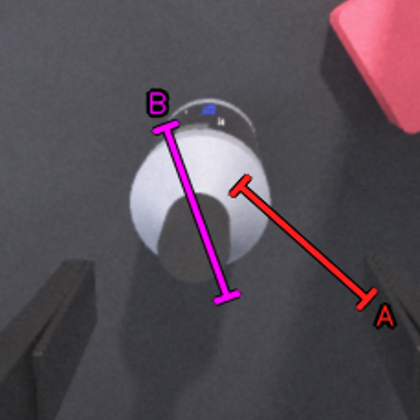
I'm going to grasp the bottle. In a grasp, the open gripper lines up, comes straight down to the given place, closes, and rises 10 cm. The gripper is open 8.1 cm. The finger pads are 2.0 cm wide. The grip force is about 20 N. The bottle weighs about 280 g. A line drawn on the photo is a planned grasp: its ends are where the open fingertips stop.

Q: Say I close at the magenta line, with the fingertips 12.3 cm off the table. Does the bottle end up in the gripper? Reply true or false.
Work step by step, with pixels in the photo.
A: Open fingertips: (165, 127) and (227, 297)
Way in: clear.
The fingers overlap it by 2.4 cm from their tips.
Width at the pads: 2.8 cm
Once gripped, the pads press on it about 20° from head-on.
Weight: about 280 g
Center of mass: (204, 174), 0.1 cm horizontally from the middle of where it's gripped
The pads can hold that.
Answer: true
